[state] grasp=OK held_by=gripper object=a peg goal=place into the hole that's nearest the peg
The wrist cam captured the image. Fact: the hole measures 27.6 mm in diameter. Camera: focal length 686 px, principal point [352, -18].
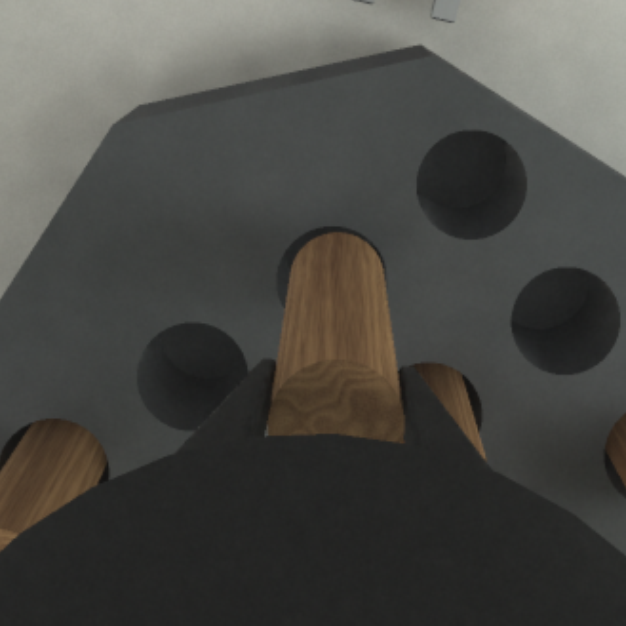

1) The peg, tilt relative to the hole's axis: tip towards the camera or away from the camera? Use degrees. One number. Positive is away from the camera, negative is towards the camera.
0
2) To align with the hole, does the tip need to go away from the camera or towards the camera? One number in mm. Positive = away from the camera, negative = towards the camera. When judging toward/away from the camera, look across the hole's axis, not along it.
+4.4
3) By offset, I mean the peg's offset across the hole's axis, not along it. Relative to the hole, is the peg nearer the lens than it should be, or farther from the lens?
Nearer
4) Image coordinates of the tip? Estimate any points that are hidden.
[337, 278]
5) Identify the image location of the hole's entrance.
[332, 281]
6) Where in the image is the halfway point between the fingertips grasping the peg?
[337, 374]
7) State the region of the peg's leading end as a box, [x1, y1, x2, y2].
[290, 232, 383, 325]
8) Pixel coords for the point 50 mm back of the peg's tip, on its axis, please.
[336, 422]
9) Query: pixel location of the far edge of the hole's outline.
[331, 335]
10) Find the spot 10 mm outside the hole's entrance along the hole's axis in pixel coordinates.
[331, 301]
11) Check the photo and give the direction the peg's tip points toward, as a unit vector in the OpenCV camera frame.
[-0.02, -0.03, 1.00]
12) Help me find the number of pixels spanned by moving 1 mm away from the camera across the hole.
4.0
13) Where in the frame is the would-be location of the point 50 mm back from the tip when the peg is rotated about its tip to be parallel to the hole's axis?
[336, 422]
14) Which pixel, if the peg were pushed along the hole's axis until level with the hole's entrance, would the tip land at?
[337, 263]
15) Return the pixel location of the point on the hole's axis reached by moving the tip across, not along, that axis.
[331, 297]
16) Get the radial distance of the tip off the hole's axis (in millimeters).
4.5 mm
